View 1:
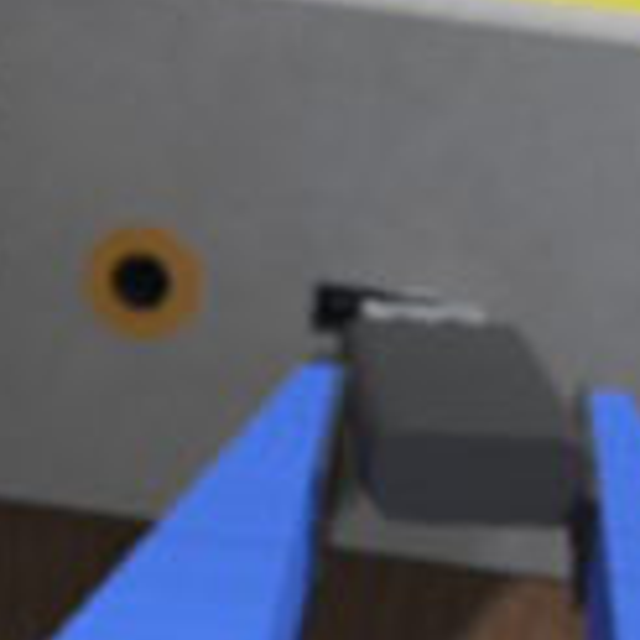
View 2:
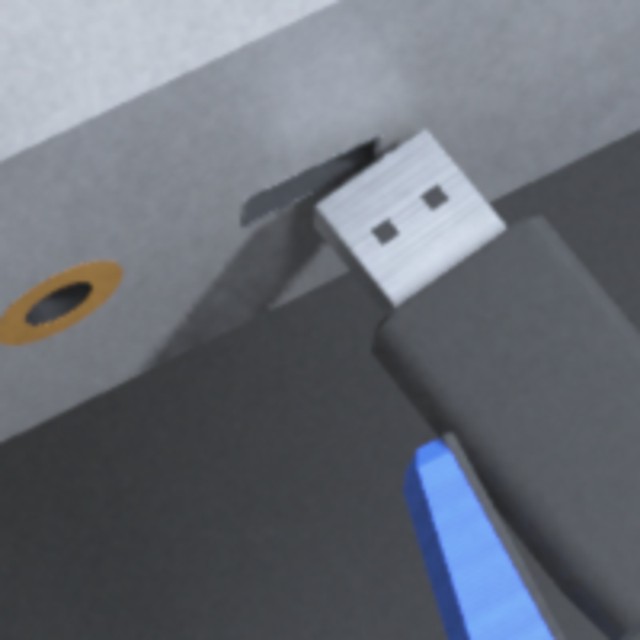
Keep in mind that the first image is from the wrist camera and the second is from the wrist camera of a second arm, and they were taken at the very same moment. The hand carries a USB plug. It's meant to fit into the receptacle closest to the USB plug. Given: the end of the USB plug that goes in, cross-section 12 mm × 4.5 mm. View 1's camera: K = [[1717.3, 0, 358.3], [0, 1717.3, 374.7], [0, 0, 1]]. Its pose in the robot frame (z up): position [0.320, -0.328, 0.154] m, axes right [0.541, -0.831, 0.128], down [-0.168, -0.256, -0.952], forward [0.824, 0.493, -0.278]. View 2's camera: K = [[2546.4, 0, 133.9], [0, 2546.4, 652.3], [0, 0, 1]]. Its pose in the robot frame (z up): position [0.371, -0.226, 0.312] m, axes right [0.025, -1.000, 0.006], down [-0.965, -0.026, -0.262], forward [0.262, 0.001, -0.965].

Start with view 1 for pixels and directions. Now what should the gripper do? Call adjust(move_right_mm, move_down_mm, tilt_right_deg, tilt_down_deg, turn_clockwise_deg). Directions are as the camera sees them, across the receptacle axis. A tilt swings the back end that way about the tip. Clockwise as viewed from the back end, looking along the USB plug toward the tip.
adjust(-4.7, -0.6, -8, -1, 3)
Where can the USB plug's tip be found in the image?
(418, 325)
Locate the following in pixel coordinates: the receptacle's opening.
(374, 315)
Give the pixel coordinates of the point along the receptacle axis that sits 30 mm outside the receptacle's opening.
(354, 397)
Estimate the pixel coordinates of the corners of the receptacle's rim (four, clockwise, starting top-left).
(316, 282), (438, 299), (431, 348), (310, 330)
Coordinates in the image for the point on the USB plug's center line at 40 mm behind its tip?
(471, 457)
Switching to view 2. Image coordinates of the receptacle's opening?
(310, 181)
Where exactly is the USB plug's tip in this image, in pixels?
(368, 175)
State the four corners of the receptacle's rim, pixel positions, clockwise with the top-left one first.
(247, 199), (377, 136), (371, 164), (244, 225)
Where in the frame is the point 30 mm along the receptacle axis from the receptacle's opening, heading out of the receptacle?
(482, 471)
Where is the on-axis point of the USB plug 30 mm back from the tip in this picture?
(583, 441)
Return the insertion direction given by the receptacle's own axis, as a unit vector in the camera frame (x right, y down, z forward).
[-0.47, -0.85, 0.23]
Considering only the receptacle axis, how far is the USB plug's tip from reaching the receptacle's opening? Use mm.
1.9 mm
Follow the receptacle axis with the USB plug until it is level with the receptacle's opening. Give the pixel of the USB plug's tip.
(357, 158)
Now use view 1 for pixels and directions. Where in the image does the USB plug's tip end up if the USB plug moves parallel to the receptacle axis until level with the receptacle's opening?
(419, 321)
